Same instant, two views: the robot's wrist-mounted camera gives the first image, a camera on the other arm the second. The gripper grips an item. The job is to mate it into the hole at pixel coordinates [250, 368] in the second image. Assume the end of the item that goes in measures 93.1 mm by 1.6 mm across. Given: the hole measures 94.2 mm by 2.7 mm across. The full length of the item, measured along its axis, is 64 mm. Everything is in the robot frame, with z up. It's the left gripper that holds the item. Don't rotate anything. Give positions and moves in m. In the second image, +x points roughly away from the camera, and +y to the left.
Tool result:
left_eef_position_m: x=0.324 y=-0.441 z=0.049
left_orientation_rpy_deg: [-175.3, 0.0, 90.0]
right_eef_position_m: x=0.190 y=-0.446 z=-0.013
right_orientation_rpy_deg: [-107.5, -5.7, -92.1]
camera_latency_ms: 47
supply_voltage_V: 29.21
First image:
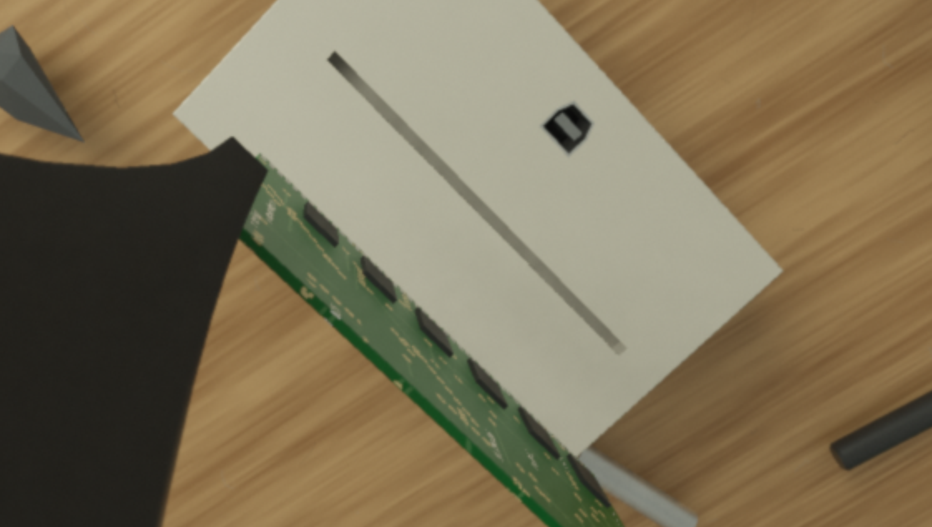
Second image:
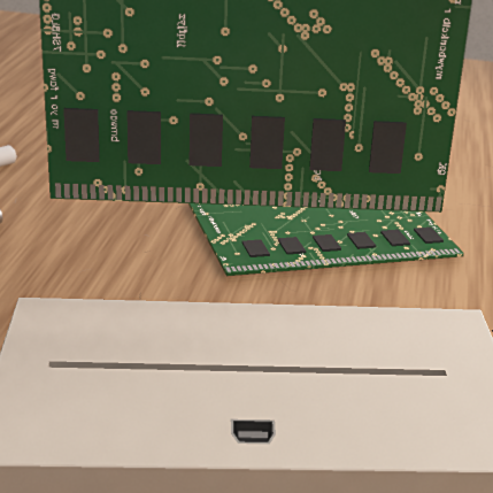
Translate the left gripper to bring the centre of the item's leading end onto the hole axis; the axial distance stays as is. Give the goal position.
x=0.302 y=-0.442 z=0.049

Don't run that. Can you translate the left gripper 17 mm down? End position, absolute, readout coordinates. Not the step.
x=0.324 y=-0.441 z=0.032
